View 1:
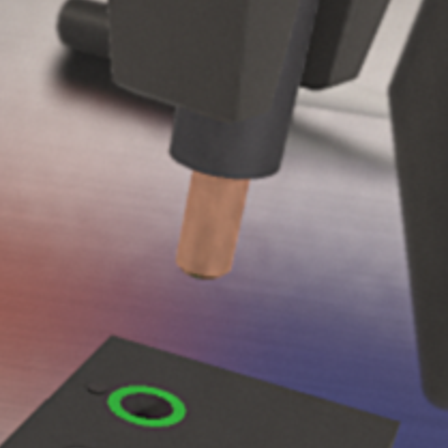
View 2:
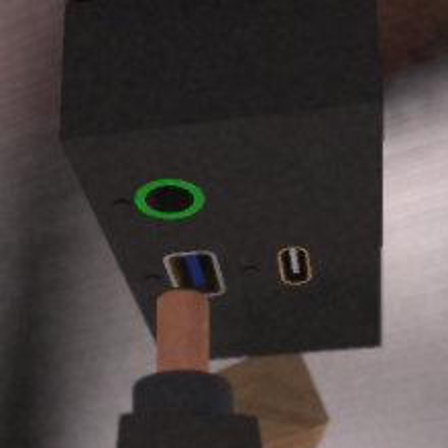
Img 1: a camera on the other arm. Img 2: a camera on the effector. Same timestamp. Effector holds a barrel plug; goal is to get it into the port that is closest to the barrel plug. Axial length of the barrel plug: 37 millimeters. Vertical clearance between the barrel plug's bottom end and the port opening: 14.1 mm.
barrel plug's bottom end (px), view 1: (201, 271)
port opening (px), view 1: (146, 406)
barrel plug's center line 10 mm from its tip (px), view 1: (222, 169)
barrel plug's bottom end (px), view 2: (182, 295)
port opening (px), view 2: (169, 199)
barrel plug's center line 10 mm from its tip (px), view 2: (182, 380)
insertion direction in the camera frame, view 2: [0.01, -0.95, 0.31]
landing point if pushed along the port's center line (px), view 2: (182, 181)
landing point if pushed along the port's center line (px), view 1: (175, 399)
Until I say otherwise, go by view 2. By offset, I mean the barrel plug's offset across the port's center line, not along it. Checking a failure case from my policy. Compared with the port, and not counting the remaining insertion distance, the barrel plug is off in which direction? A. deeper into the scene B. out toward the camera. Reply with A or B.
B
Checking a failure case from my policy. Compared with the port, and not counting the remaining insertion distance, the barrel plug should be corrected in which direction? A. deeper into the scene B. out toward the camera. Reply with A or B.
A
